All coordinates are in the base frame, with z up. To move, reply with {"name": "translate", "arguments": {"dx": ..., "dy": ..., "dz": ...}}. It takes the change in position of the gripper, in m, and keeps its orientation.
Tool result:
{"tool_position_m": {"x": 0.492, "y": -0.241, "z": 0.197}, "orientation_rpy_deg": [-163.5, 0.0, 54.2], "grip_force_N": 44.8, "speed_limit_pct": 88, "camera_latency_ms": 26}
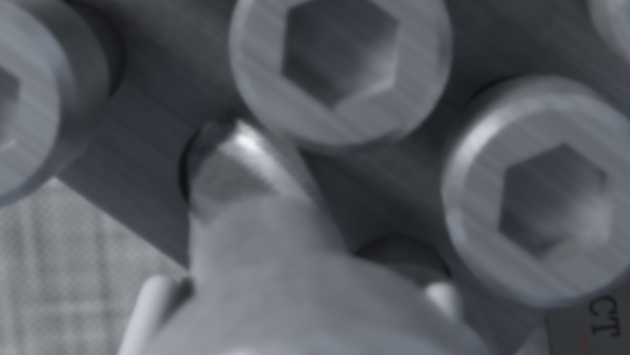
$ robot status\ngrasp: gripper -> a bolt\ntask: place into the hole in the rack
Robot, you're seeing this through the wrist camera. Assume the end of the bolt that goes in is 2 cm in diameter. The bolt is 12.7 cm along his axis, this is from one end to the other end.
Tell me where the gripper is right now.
{"x": 0.492, "y": -0.241, "z": 0.197}
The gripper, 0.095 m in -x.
{"name": "translate", "arguments": {"dx": -0.095, "dy": 0.000, "dz": 0.000}}
